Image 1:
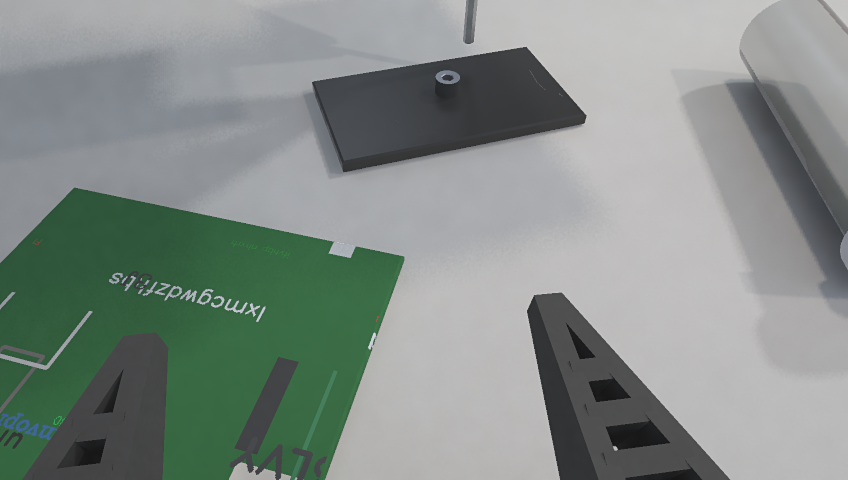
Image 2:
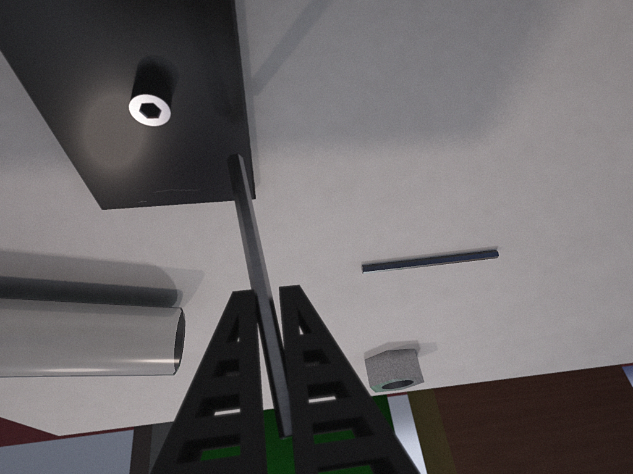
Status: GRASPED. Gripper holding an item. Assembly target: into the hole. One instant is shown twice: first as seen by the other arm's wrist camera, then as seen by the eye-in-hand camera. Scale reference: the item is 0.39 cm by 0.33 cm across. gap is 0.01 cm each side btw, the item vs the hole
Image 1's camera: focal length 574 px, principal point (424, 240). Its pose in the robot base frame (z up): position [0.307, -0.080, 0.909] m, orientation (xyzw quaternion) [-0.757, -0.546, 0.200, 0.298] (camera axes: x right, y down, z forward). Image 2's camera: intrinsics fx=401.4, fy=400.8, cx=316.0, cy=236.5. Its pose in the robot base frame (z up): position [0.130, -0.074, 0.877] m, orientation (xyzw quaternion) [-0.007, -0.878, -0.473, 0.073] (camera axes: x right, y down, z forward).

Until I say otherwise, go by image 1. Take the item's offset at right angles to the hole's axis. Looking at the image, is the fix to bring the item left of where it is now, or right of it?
The fix is to bring it left.
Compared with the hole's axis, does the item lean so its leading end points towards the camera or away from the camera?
Towards
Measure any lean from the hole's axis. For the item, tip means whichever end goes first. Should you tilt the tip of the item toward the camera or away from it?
away
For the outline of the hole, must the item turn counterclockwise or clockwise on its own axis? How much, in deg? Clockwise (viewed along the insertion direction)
0.3 deg clockwise
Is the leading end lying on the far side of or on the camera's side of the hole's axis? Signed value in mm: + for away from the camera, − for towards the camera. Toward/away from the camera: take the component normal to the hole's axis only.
20.2
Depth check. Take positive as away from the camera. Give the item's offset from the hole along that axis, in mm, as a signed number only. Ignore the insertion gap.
+20.2
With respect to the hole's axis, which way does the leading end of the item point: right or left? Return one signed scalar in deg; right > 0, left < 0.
-0.3
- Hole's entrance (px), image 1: (447, 77)
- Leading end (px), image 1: (468, 42)
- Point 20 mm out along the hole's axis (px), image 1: (451, 19)
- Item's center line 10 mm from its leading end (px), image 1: (470, 13)
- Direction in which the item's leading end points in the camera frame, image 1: [-0.04, 0.76, 0.65]
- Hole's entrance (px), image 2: (150, 110)
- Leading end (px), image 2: (234, 158)
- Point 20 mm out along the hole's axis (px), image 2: (140, 182)
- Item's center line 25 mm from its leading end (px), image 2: (252, 246)
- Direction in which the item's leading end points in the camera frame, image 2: [-0.25, -0.84, 0.48]
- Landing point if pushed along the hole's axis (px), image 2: (234, 153)
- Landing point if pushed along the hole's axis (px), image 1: (467, 46)
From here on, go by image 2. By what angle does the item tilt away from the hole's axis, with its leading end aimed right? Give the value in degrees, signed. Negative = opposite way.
-7.4
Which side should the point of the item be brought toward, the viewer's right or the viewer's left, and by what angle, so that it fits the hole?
The viewer's right, 7.4°
